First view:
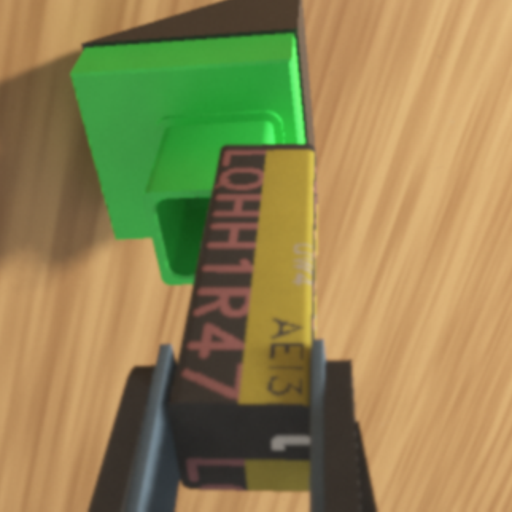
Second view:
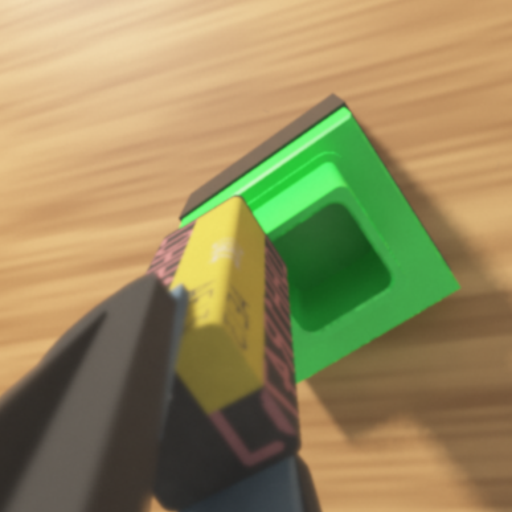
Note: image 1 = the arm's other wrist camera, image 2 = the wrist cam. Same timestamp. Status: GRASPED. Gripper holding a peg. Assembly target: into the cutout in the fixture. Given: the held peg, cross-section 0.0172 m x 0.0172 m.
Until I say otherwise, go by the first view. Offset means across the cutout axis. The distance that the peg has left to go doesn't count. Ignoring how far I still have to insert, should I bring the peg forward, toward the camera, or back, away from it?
I should bring it back.

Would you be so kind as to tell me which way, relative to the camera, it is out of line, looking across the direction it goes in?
Toward the camera

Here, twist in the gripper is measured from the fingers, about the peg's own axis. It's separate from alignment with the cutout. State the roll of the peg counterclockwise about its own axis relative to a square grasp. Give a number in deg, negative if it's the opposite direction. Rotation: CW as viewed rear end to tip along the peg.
-3

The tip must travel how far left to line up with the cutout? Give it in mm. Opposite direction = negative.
9.4

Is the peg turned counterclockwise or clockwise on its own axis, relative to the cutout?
clockwise

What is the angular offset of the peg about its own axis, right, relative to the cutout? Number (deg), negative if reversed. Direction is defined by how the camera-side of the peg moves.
3
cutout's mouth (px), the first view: [211, 238]
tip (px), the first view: [269, 183]
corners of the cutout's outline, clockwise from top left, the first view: [153, 201], [255, 196], [266, 274], [170, 278]
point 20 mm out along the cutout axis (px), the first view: [197, 314]
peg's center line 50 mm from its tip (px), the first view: [247, 412]
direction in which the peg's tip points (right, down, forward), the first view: [0.05, -0.53, 0.84]
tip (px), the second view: [224, 255]
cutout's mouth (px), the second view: [323, 270]
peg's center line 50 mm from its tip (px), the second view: [196, 396]
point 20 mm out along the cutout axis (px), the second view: [333, 314]
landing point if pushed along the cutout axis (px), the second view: [224, 254]
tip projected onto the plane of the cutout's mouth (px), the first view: [269, 181]
